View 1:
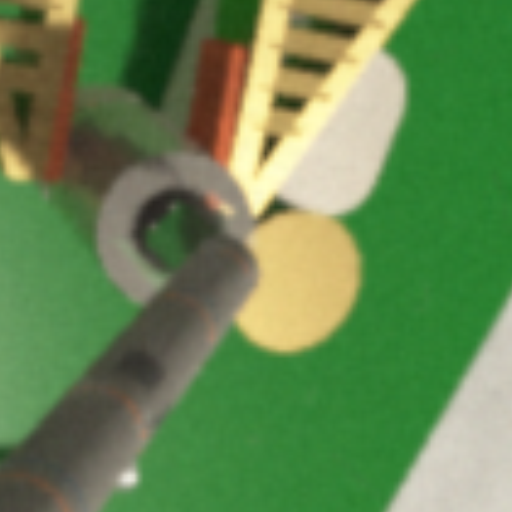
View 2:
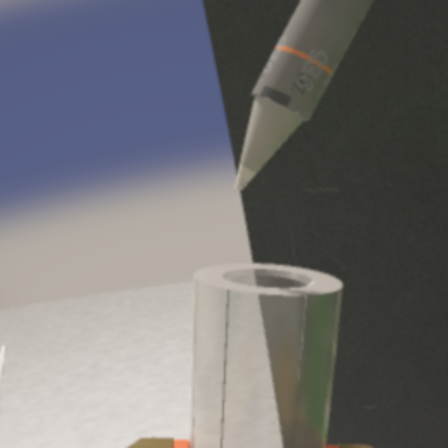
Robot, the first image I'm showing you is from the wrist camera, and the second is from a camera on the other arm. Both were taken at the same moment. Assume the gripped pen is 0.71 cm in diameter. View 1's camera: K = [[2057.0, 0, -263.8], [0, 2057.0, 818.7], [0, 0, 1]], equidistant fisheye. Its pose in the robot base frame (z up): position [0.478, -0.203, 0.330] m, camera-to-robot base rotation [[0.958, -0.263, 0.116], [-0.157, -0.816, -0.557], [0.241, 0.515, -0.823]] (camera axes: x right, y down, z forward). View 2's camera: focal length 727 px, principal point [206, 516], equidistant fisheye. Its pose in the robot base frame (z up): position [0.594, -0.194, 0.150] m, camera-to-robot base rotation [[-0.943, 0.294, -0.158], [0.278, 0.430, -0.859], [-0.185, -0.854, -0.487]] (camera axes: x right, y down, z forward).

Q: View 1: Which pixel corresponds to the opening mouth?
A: [177, 232]
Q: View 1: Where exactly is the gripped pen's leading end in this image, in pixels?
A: [241, 250]
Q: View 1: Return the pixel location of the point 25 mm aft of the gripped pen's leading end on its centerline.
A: [200, 301]
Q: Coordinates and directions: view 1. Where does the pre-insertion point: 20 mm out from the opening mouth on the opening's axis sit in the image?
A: [222, 278]
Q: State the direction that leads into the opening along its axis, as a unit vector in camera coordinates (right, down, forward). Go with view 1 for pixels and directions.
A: [-0.03, -0.49, 0.87]
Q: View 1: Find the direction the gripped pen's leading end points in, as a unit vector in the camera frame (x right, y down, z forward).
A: [0.38, -0.44, 0.82]
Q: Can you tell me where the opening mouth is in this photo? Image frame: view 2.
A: [268, 277]
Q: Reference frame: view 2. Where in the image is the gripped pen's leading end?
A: [237, 189]
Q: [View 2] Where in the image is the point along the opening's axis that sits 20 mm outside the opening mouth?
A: [277, 114]
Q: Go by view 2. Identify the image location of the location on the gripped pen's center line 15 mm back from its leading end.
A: [295, 77]
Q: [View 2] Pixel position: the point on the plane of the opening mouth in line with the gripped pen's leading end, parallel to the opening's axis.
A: [233, 278]
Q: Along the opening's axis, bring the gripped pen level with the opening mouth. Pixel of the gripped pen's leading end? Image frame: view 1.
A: [216, 226]
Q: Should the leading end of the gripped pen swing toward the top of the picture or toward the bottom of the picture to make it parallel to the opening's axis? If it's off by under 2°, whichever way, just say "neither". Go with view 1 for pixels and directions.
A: neither
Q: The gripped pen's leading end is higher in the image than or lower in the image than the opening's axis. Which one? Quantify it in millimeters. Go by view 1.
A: 1 mm higher
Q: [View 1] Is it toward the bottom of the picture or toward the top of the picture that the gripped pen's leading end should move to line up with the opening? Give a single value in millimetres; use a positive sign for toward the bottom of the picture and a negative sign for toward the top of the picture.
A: +1
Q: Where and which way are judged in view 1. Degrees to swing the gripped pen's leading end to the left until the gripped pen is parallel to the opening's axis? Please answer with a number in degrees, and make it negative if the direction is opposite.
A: +24
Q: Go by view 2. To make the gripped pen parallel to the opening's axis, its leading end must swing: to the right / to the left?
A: Right
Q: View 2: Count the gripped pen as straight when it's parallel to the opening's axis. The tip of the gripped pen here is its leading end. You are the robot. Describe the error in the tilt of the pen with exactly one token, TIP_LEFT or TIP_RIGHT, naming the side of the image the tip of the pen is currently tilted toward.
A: TIP_LEFT
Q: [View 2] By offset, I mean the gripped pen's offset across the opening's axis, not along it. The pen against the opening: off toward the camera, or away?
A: toward the camera
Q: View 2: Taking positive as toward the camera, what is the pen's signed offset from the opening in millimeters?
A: +2 mm
